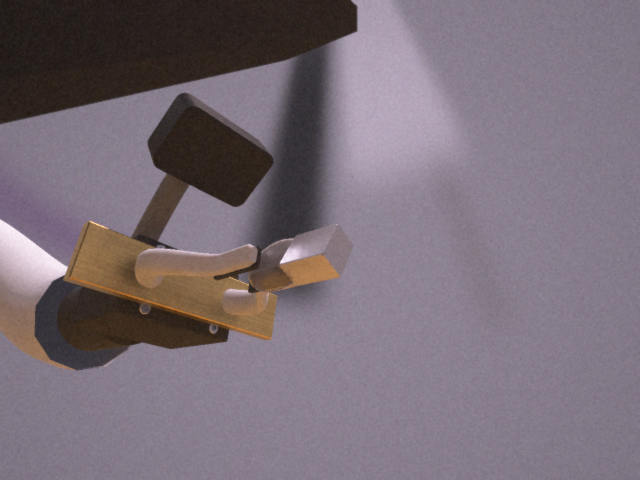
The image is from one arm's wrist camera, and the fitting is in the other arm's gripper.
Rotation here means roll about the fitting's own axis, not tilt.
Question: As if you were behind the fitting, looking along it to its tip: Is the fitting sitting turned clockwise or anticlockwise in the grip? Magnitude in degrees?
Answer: 24 degrees anticlockwise

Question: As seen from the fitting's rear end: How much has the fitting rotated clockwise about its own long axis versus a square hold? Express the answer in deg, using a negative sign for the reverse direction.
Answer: -24

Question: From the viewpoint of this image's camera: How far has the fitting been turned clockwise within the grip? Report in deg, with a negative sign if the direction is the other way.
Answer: 24
